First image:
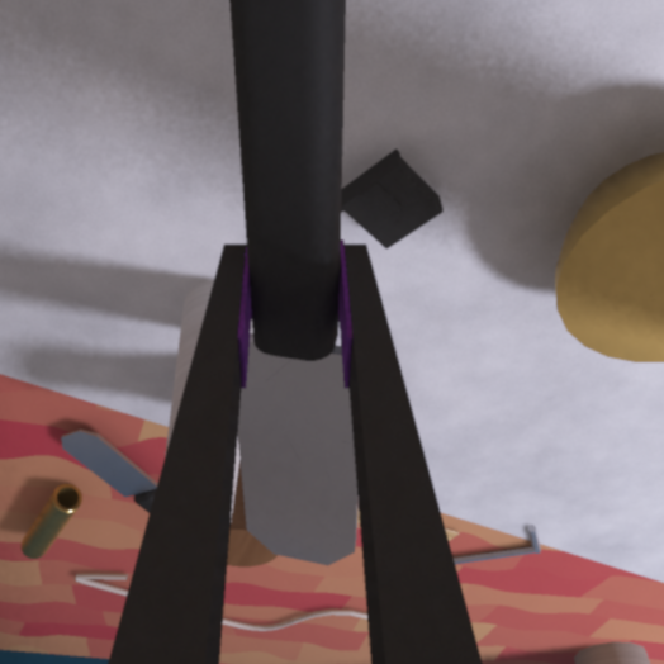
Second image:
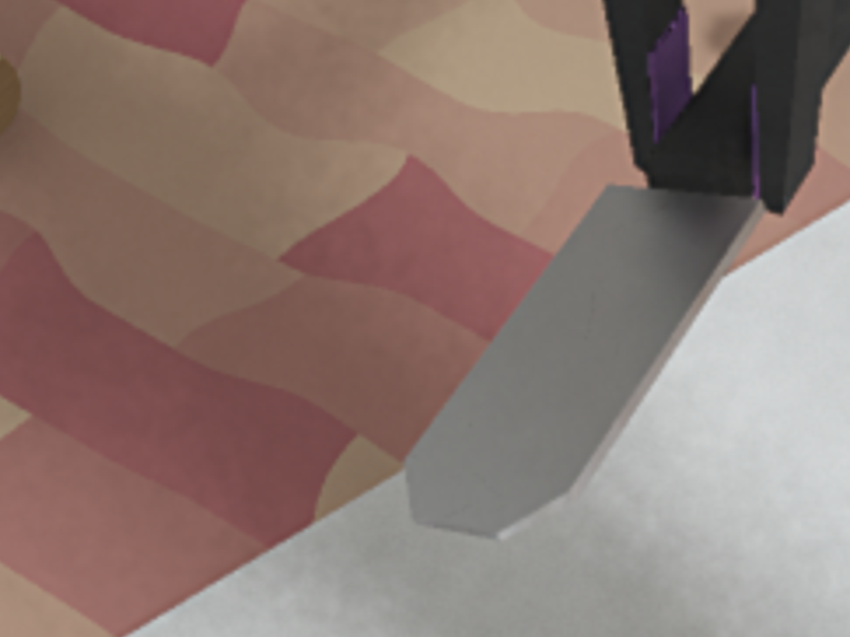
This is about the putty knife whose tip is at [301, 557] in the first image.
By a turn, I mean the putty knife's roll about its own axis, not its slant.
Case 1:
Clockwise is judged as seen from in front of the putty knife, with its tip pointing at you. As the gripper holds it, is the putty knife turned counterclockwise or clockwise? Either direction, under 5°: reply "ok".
counterclockwise
